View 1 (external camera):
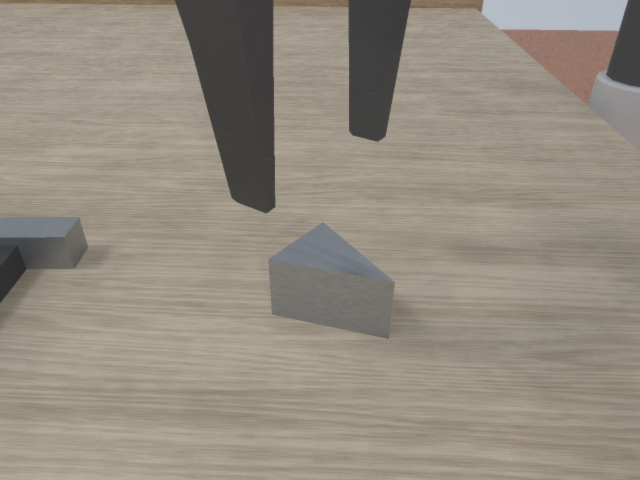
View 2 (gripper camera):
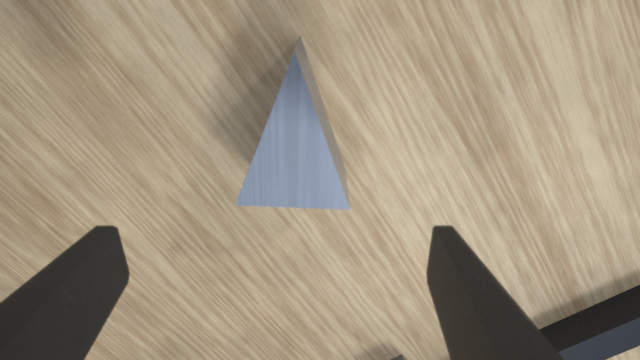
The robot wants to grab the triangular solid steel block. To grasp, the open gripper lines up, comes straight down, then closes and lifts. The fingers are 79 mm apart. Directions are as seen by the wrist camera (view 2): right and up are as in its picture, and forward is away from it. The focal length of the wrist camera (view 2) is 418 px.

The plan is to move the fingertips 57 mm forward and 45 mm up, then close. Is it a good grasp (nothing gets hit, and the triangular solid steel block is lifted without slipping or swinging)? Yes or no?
Yes

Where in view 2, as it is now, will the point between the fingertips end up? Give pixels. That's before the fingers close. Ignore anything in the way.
(291, 112)

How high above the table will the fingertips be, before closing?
3 mm

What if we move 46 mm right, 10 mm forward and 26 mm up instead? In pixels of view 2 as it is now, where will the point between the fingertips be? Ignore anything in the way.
(443, 153)

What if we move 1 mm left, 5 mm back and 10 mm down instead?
(269, 294)
